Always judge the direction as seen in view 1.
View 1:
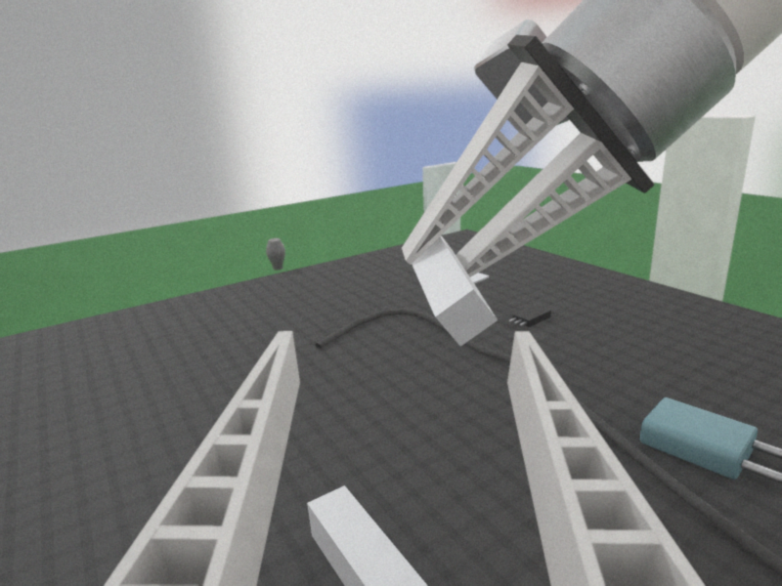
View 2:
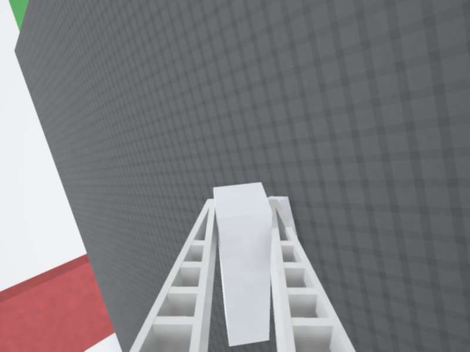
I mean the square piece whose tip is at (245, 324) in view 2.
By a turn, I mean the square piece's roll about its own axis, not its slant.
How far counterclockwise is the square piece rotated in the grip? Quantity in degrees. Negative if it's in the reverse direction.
-9.0
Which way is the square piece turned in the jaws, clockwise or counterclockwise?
Clockwise
